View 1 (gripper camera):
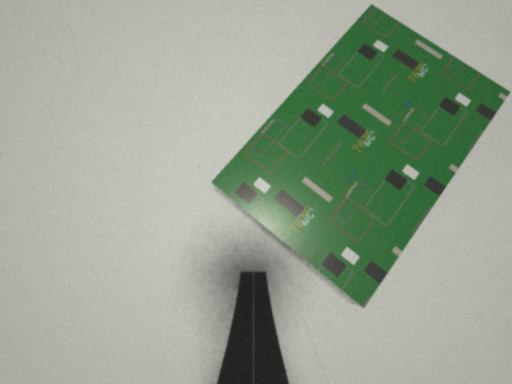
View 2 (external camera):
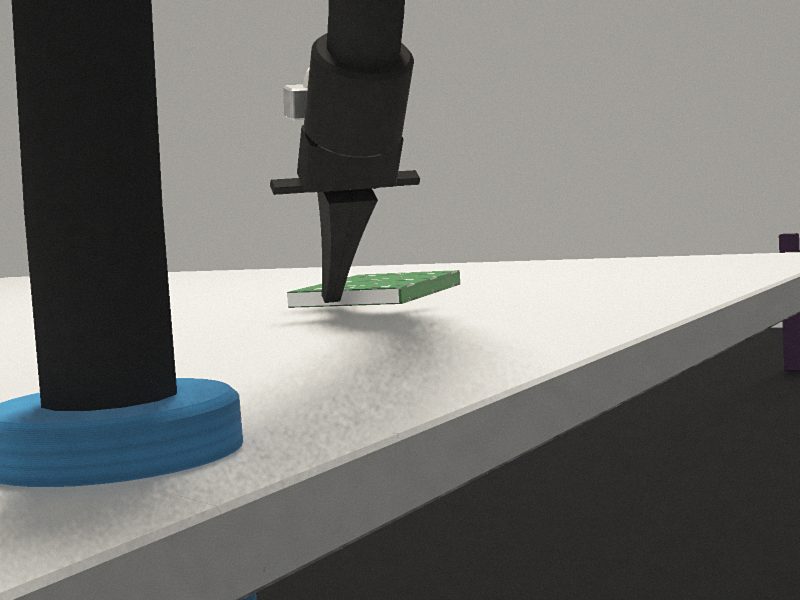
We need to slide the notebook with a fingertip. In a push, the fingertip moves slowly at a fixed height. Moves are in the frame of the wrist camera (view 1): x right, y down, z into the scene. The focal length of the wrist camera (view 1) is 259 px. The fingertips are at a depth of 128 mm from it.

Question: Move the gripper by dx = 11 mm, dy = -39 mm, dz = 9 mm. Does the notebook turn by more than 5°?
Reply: Yes

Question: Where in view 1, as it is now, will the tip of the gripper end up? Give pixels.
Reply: [274, 195]

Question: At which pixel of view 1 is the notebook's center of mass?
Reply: [363, 139]

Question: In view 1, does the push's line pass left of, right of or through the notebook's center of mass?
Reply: Left of it
